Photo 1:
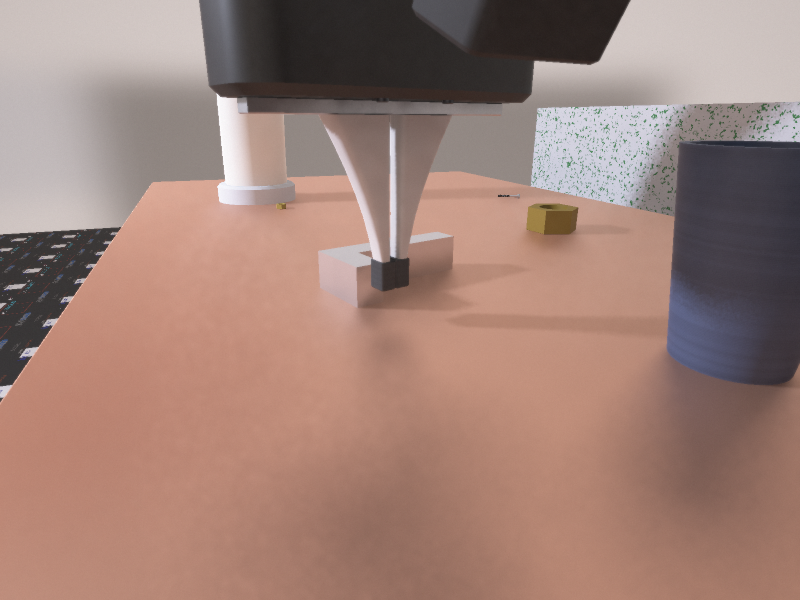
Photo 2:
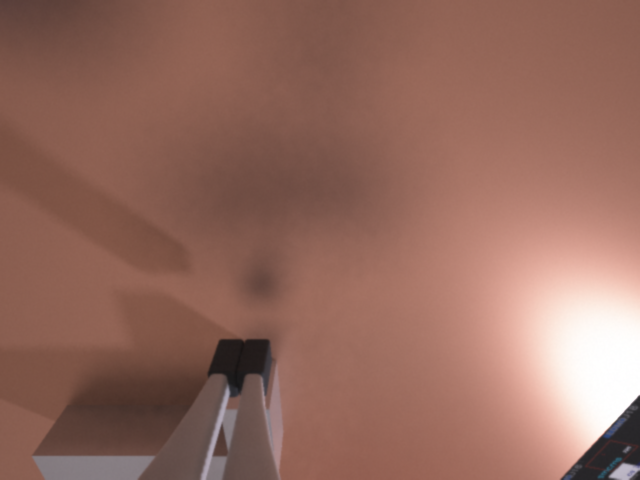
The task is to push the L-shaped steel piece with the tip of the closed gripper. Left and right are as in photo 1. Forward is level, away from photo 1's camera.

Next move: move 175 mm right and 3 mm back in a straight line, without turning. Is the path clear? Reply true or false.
false
